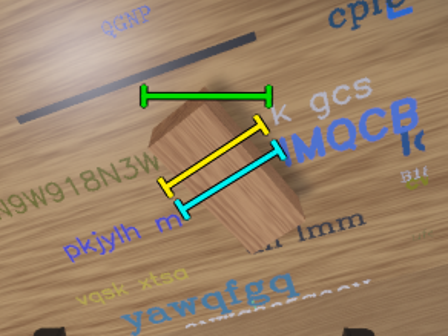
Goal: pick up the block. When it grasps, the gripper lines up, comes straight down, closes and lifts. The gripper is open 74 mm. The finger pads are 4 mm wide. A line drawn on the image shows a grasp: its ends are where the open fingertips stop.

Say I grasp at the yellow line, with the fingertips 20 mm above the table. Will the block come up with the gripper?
Yes
